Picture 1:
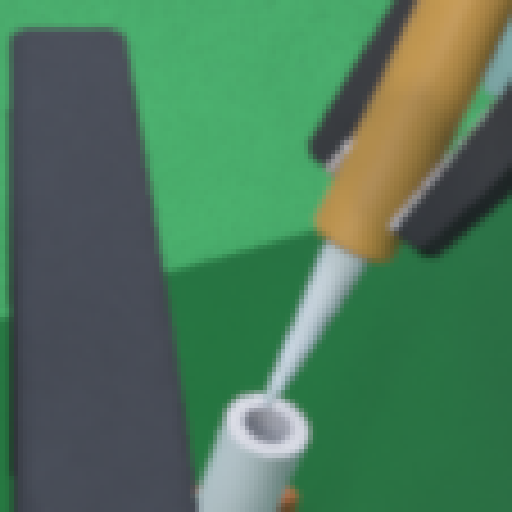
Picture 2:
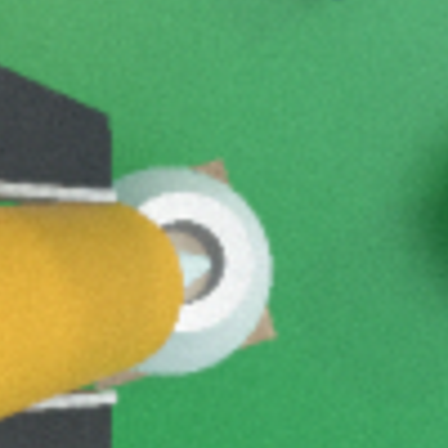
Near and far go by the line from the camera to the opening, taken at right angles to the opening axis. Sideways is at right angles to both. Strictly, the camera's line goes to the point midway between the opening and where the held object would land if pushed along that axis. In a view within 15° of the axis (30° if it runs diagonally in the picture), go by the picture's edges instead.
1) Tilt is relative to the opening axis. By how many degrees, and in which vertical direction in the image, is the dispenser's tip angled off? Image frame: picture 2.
4° up
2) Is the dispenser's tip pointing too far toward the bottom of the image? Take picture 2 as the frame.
No
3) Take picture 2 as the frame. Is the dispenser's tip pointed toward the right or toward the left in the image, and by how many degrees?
Toward the right, 17°
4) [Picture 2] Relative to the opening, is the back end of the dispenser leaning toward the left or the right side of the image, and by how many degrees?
Toward the left side, 17 degrees
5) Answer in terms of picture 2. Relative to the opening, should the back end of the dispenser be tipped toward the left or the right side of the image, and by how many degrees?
Toward the right side, 17 degrees
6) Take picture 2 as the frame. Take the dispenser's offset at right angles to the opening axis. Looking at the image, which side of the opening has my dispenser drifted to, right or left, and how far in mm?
Right, 2.0 mm
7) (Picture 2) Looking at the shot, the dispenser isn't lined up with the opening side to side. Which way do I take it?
Left
